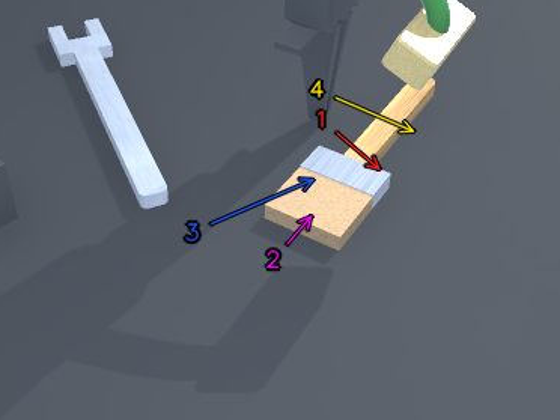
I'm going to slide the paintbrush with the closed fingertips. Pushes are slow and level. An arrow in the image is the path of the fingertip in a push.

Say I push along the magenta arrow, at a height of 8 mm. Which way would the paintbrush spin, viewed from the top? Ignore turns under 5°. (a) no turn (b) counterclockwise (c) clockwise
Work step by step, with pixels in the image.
The push goes from (287, 244) to (310, 216).
In the image, it goes mostly up.
The center of mass is at (354, 165).
The push's line passes through the center of mass.
Pushing up, through the center of mass, slides it with almost no turn.
Answer: a
